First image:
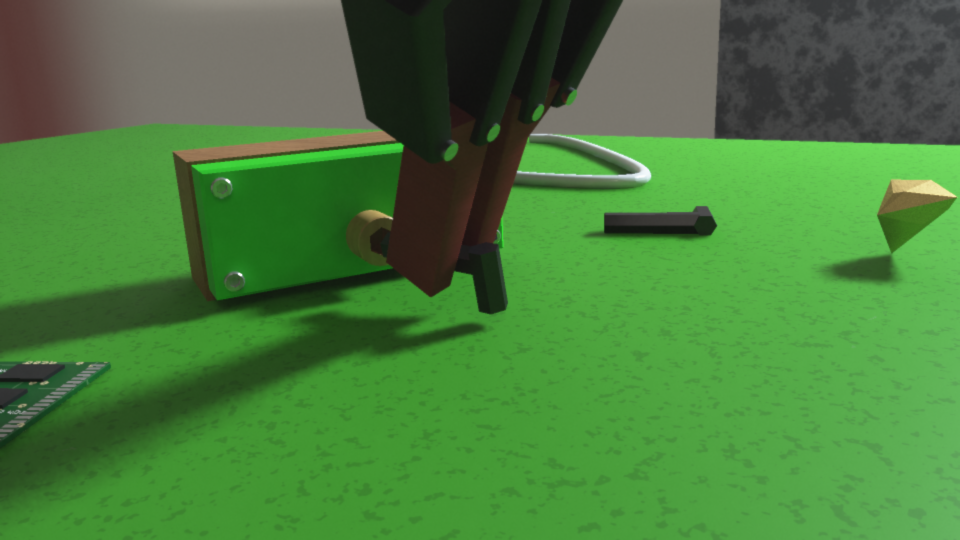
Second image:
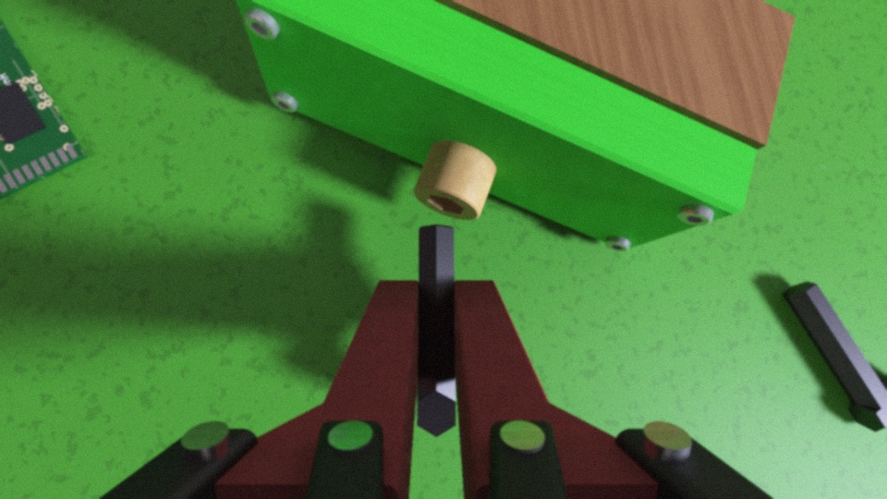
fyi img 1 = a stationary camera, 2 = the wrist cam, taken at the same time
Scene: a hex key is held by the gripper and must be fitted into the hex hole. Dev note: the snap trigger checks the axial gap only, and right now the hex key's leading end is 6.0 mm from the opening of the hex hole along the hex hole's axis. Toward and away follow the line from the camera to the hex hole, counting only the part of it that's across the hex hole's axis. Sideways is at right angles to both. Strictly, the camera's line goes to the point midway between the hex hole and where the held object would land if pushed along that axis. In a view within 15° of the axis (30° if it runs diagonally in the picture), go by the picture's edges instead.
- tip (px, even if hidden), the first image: (389, 245)
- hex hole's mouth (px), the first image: (382, 241)
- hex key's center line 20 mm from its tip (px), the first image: (435, 253)
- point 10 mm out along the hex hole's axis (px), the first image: (394, 248)
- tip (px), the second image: (436, 228)
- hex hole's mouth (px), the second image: (445, 204)
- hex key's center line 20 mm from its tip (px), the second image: (436, 317)
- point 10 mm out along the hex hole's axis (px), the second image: (430, 244)
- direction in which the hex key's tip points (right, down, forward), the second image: [0.00, -0.98, 0.19]
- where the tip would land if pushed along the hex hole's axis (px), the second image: (445, 204)
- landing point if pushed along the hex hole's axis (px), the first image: (382, 241)
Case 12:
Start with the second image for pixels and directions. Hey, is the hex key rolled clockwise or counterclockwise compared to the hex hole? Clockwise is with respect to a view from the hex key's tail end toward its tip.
counterclockwise
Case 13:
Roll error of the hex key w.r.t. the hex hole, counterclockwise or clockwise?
counterclockwise
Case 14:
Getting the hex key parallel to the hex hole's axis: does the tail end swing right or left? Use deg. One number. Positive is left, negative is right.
21
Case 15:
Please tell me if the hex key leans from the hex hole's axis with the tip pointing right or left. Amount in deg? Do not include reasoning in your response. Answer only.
21° left
